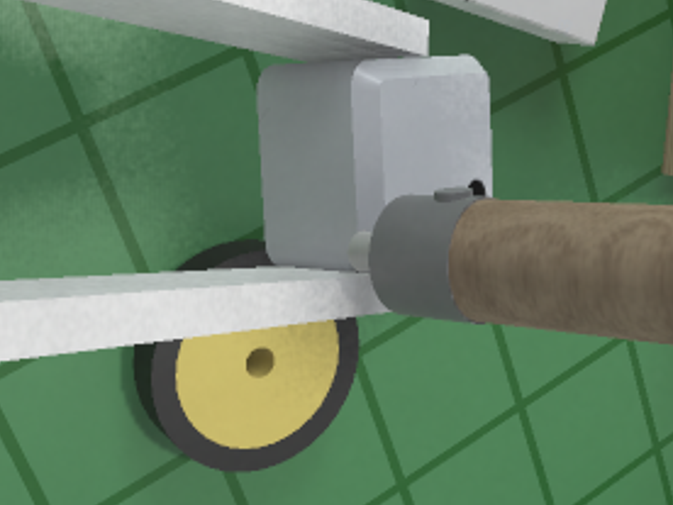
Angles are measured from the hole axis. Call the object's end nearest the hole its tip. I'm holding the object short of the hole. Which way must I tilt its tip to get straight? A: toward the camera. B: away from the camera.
A

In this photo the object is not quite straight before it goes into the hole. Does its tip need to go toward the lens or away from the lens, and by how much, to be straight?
Toward the lens, 4°

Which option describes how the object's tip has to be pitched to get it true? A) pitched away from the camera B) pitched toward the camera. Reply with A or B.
B

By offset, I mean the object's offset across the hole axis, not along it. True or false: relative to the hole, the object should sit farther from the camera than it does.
True

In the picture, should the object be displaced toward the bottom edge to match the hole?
No

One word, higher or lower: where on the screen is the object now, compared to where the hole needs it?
lower
